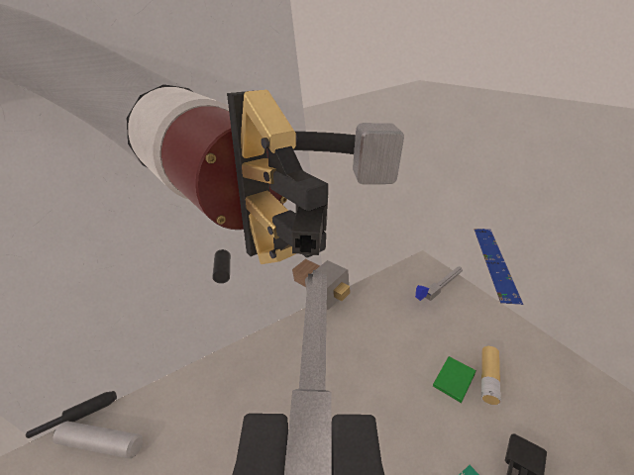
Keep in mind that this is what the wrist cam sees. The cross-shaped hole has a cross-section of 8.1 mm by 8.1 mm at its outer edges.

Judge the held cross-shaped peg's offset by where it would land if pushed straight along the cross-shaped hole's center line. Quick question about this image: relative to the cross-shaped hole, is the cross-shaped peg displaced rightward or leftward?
It's displaced rightward.
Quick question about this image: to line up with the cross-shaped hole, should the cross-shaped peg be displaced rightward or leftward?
It should be displaced leftward.
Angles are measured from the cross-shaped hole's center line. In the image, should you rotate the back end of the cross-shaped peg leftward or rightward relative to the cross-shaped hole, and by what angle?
Leftward, 4°
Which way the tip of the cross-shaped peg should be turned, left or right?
It should be turned to the right.
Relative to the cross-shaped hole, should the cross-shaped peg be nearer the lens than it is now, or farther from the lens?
Nearer
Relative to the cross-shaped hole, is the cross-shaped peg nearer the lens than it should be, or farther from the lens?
Farther
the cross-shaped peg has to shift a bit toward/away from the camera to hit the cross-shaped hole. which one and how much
toward, 9 mm
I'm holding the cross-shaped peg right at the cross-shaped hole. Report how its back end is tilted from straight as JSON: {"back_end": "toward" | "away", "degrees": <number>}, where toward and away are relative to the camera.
{"back_end": "away", "degrees": 3}
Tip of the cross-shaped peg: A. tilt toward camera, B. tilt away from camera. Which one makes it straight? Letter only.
B
